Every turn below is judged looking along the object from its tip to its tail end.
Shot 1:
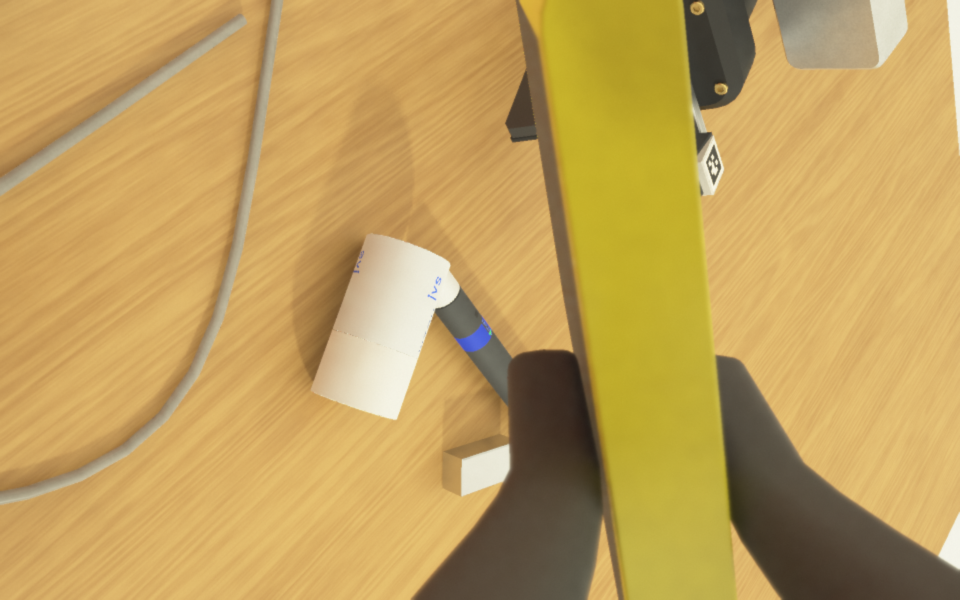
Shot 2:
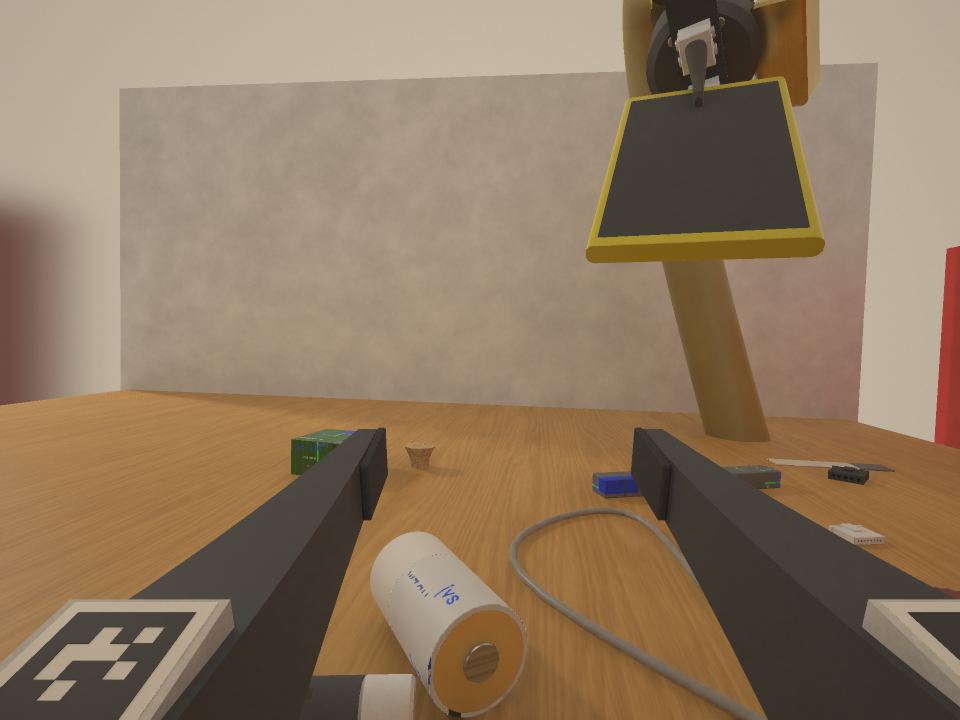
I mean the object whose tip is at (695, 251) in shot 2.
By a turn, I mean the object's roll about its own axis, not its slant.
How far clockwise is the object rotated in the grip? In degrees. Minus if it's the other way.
12

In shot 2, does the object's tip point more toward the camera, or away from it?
toward

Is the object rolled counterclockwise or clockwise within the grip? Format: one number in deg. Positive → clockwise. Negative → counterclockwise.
12
